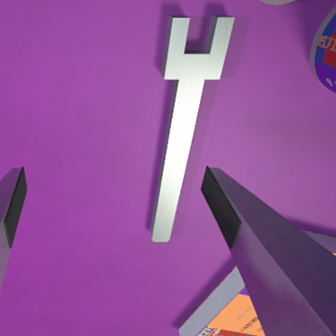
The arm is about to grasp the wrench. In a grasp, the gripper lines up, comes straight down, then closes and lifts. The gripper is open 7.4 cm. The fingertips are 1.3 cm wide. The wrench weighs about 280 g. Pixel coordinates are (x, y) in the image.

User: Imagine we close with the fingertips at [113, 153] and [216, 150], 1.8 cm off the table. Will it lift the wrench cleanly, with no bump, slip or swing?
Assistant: No.
